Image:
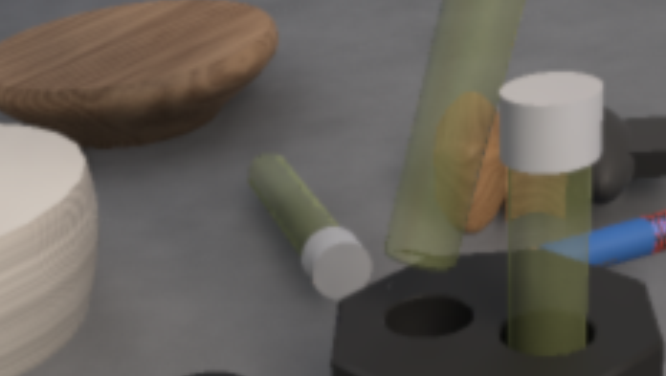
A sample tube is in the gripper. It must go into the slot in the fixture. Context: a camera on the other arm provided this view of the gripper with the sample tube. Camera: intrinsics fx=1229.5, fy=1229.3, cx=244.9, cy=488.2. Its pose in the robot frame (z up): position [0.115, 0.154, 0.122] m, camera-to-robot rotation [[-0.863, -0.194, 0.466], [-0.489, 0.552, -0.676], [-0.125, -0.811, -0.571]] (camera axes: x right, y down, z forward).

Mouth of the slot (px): (428, 315)
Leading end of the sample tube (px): (418, 260)
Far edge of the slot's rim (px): (427, 295)
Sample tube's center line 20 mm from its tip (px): (443, 161)
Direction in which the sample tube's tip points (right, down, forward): [-0.18, 0.88, 0.45]
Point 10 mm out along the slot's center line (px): (426, 270)
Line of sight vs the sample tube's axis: 75°
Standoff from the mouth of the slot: 12.1 mm
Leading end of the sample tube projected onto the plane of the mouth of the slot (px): (421, 313)
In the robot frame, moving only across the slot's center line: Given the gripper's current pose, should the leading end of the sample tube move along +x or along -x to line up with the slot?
-x
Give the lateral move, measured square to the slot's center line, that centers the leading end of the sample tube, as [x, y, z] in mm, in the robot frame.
[-1.7, 0.2, 0.0]
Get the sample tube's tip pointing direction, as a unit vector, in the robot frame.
[0.19, 0.27, -0.94]
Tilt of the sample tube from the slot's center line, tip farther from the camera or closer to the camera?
Closer
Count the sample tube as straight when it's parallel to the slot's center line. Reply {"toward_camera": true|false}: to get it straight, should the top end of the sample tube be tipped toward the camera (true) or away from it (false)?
{"toward_camera": true}
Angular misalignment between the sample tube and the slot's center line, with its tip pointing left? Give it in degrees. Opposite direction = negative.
16
